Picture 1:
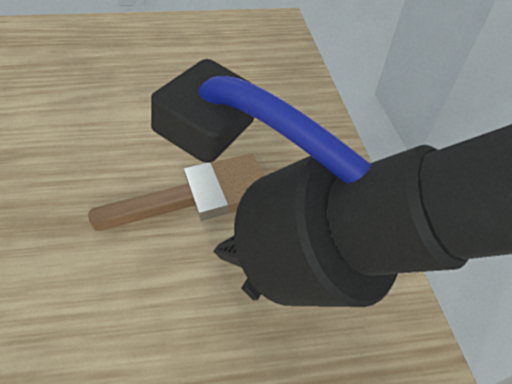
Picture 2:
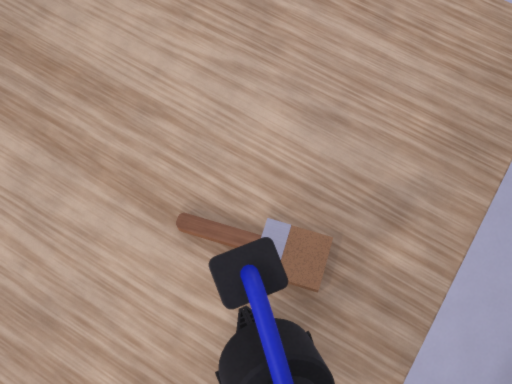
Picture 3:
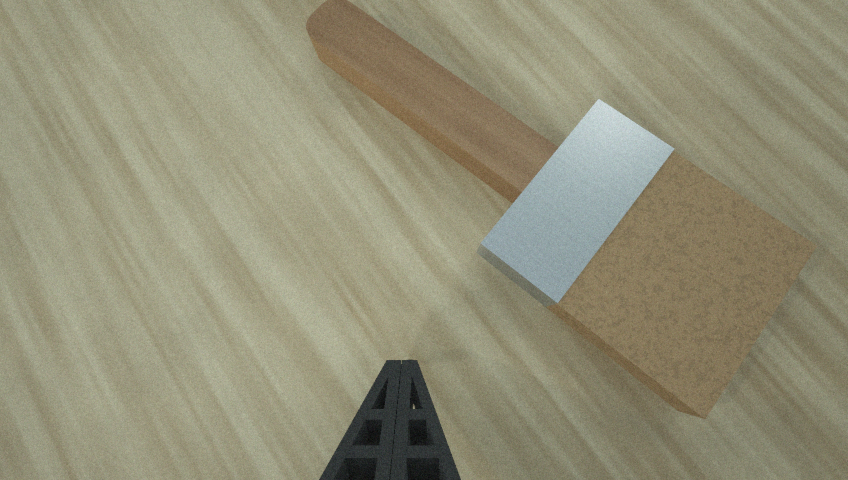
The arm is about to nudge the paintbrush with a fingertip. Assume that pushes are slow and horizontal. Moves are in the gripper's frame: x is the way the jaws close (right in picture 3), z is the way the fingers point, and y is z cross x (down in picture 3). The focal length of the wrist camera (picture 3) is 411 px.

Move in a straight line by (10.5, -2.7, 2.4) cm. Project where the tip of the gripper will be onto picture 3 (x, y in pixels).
(772, 236)

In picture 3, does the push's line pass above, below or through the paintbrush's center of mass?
Below it

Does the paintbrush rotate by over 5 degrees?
Yes
